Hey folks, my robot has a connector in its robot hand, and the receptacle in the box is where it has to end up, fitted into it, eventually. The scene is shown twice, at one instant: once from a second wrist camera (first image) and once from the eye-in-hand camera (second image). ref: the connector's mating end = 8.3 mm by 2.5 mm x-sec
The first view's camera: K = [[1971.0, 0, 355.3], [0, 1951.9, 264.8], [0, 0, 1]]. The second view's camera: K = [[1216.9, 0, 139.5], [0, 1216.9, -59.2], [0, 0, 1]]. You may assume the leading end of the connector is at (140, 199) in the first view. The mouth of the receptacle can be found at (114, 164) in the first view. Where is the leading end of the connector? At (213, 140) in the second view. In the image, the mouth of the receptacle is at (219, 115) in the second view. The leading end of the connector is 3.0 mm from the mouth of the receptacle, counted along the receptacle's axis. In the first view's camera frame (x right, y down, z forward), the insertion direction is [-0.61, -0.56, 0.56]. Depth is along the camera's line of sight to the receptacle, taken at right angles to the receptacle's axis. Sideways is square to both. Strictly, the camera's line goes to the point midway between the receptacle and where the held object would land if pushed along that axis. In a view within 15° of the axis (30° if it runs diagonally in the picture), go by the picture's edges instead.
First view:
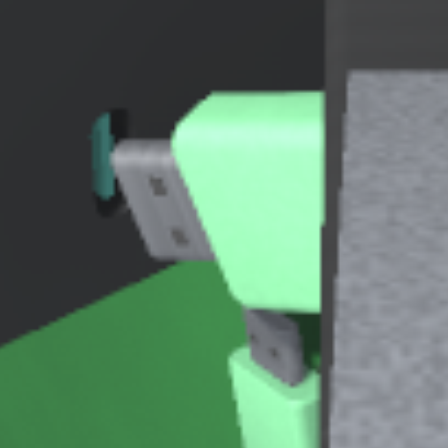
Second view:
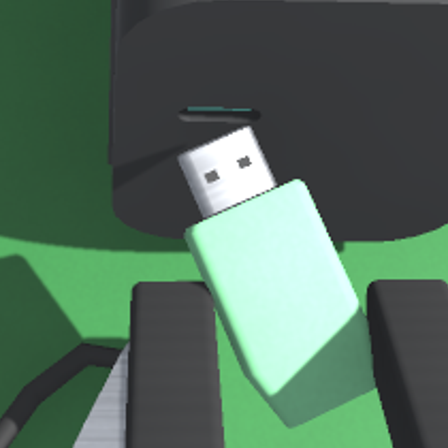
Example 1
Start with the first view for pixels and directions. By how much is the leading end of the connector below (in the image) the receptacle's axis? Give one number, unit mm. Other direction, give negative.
0.4
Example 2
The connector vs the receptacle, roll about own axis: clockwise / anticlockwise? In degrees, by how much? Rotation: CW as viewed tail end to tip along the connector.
Anticlockwise, 3 degrees
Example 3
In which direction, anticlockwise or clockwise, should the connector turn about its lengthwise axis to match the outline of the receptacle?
Clockwise
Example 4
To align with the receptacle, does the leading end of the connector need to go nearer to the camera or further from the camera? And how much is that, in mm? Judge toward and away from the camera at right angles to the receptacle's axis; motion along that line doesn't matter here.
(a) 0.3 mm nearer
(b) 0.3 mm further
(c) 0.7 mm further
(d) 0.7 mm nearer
d
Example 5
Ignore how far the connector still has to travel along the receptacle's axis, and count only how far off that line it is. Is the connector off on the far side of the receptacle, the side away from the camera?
Yes
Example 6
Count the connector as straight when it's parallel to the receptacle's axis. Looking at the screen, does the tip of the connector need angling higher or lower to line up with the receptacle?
Higher
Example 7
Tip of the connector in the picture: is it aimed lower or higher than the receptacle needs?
lower
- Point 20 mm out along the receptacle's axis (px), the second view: (227, 301)
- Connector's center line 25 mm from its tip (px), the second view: (317, 374)
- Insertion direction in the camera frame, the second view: [0.00, -0.80, 0.60]
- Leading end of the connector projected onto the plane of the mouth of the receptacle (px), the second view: (212, 114)
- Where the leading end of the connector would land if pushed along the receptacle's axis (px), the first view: (114, 174)
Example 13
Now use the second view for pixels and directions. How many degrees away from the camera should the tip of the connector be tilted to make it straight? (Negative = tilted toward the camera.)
24°
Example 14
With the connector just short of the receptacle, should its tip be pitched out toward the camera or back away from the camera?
Back away from the camera
